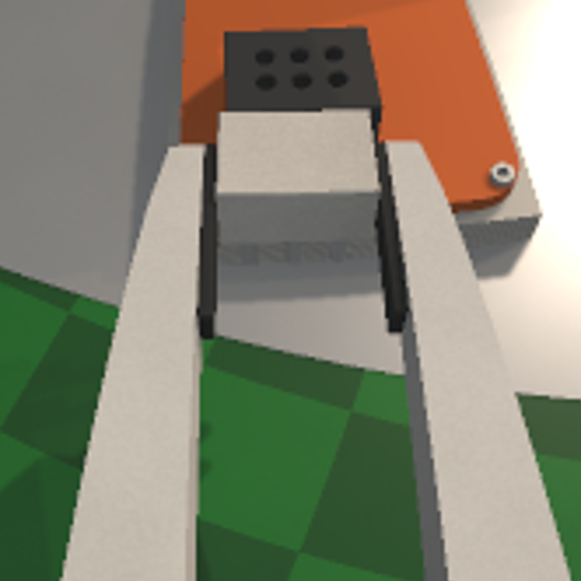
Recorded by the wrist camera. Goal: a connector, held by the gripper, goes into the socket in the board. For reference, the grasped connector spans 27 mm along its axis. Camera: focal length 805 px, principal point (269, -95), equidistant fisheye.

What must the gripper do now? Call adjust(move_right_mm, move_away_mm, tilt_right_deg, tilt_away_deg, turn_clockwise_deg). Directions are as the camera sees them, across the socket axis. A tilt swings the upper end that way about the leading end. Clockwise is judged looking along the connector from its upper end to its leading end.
adjust(0.2, 48.1, 0, 0, -2)
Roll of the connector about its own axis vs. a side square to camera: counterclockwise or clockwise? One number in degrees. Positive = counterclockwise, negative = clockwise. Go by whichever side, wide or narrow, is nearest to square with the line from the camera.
3.8
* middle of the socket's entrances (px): (300, 67)
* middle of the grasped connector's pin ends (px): (292, 239)
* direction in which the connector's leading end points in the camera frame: [0.00, 0.82, 0.57]
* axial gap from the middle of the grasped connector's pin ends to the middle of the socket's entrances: 3.7 mm
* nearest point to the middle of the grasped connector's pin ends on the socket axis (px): (300, 55)
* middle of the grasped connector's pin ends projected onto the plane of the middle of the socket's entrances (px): (292, 249)
